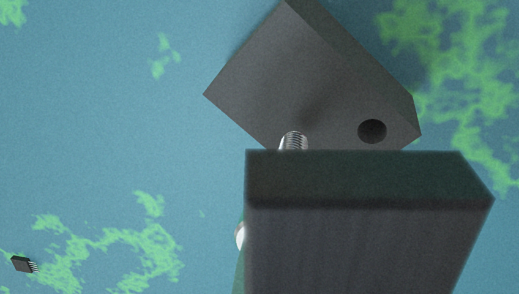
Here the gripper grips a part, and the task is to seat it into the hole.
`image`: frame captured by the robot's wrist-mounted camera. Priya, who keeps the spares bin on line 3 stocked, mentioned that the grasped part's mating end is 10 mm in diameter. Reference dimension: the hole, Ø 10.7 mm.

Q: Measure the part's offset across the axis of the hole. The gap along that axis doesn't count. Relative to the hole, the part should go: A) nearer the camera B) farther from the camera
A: A
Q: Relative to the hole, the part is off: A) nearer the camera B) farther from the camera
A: B
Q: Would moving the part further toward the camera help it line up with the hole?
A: Yes
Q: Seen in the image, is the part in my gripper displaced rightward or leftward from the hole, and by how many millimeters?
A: Leftward, 27 mm
